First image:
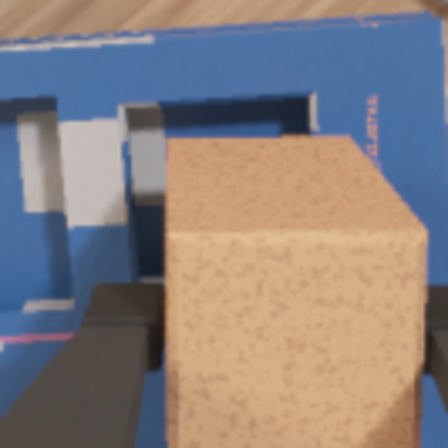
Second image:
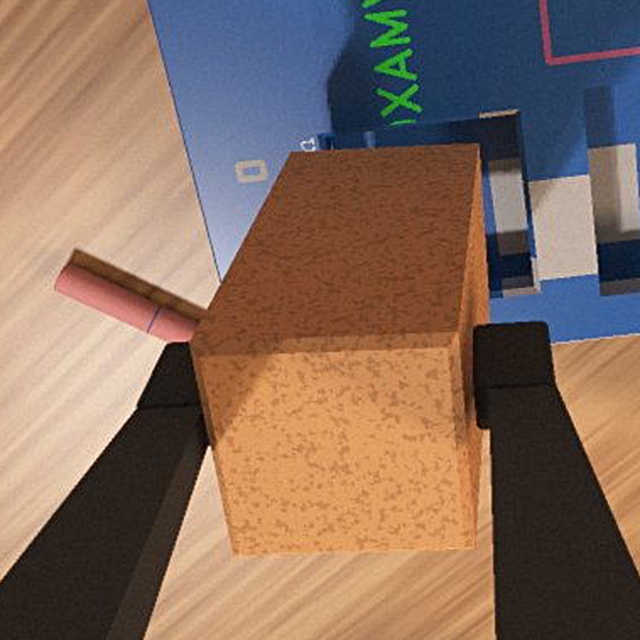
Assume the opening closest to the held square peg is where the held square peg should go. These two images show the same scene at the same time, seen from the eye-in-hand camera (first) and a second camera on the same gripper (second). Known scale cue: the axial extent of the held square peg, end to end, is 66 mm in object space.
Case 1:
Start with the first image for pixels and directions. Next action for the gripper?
Swing the held square peg's rear end 2.5° to the left, pivoting on its leading end. Turn it 3.7° anticlockwise, as seen from its rear end. Shift the held square peg 5.8 mm to the left and 2.3 mm toward the top of the picture. Then slide it straight in.
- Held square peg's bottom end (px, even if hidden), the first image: (257, 224)
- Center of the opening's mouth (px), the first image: (222, 194)
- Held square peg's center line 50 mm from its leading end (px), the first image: (284, 317)
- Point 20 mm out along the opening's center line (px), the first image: (222, 222)
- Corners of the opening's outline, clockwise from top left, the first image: (123, 109), (310, 97), (319, 278), (137, 288)
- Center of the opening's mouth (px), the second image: (433, 216)
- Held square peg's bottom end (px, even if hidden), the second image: (394, 231)
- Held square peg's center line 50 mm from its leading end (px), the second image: (355, 386)
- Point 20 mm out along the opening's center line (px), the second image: (429, 263)
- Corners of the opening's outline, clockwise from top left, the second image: (324, 138), (514, 115), (534, 288), (357, 309)
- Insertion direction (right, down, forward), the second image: [-0.03, -0.48, 0.88]
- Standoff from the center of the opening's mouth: 11.8 mm
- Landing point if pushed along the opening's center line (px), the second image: (398, 205)
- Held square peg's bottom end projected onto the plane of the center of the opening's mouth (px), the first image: (255, 208)
